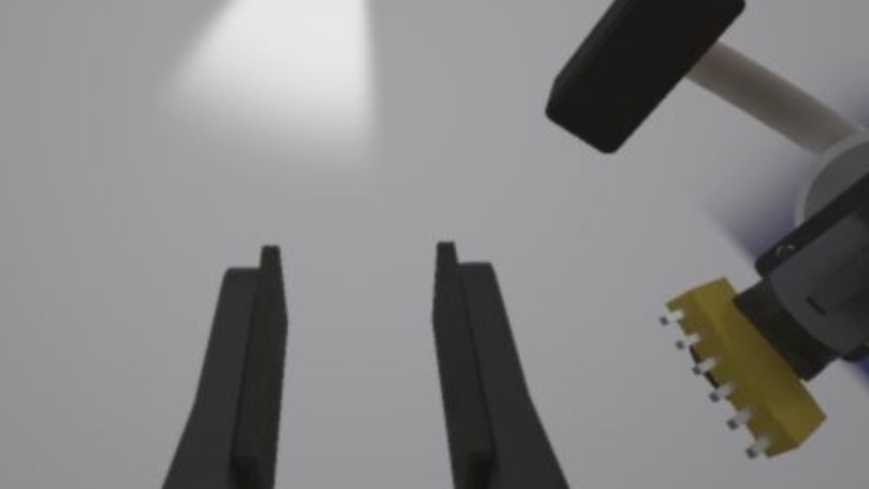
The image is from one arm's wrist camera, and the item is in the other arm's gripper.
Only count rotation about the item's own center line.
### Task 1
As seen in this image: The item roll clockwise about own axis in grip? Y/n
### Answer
yes
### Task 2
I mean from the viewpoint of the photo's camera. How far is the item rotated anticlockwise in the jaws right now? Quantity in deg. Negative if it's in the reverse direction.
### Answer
-7.5
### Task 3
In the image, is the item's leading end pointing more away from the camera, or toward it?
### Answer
toward
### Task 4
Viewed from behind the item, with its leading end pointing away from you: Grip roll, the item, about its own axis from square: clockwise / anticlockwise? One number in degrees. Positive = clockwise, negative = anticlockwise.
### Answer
-7.5
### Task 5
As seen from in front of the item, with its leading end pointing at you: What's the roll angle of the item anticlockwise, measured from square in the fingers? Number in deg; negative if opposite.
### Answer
-7.5
